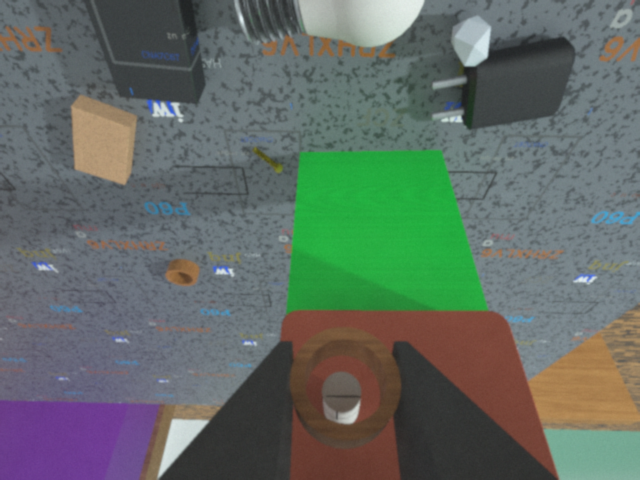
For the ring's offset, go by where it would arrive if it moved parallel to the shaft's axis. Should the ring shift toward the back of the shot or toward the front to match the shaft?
Toward the back
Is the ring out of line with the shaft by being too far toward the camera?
Yes
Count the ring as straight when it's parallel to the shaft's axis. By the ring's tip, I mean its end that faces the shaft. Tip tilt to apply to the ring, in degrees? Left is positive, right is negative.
-2°
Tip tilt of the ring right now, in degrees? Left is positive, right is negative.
+2°
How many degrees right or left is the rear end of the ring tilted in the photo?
2° right.
